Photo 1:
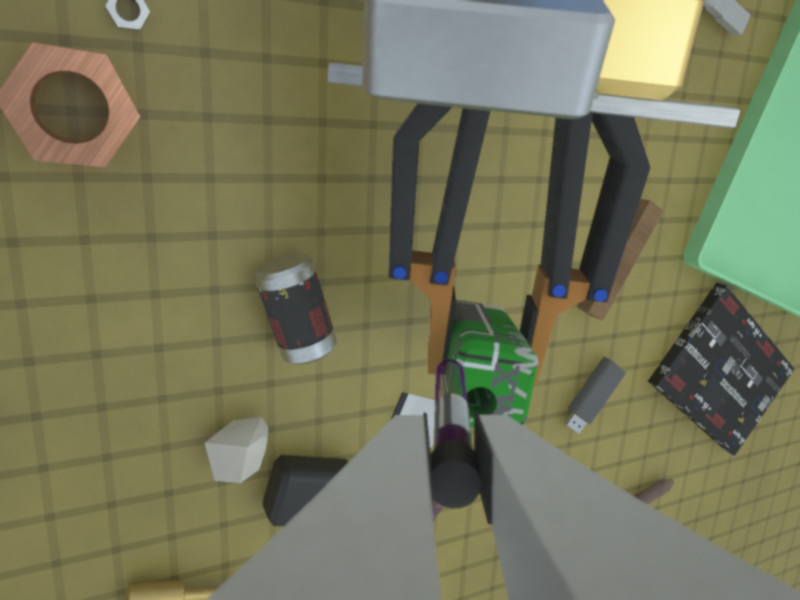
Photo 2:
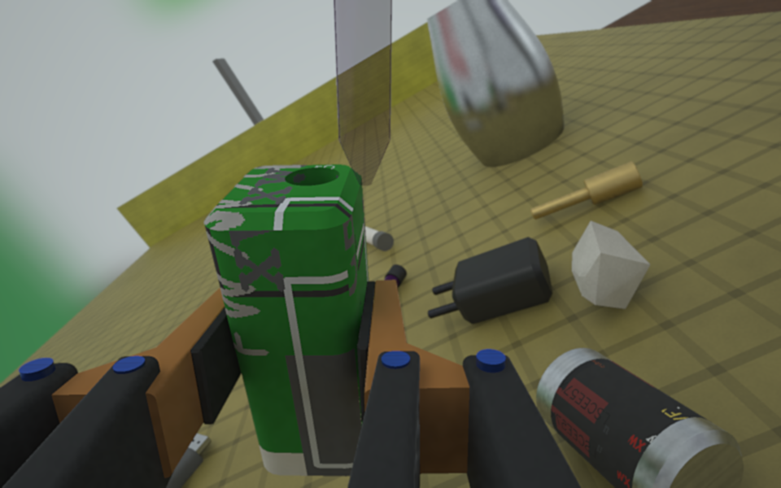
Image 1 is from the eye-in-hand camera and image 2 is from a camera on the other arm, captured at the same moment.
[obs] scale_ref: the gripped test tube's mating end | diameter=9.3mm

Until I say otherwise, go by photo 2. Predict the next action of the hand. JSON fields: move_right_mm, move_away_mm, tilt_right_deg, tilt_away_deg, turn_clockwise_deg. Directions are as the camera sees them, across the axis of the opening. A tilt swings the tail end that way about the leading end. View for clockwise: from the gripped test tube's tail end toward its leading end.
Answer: {"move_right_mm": -10.4, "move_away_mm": 15.1, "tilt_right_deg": -3, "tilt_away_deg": -1, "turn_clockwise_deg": 0}
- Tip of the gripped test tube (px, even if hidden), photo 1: (449, 364)
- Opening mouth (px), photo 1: (479, 403)
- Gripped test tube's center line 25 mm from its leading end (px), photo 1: (450, 391)
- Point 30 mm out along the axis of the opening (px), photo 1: (491, 440)
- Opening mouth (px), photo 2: (312, 176)
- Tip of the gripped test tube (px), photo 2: (365, 183)
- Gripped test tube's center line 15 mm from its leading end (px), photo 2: (364, 101)
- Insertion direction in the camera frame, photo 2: [0.04, 0.88, 0.47]
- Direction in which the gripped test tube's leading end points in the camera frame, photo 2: [-0.01, 0.90, 0.44]
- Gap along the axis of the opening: 2.9 mm
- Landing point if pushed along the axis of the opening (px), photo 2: (366, 197)
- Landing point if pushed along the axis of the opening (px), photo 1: (449, 361)
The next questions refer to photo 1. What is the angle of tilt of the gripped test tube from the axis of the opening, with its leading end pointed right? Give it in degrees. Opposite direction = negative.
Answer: 3.1
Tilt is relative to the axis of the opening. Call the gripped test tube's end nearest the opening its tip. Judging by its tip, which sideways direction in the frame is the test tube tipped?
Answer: Right
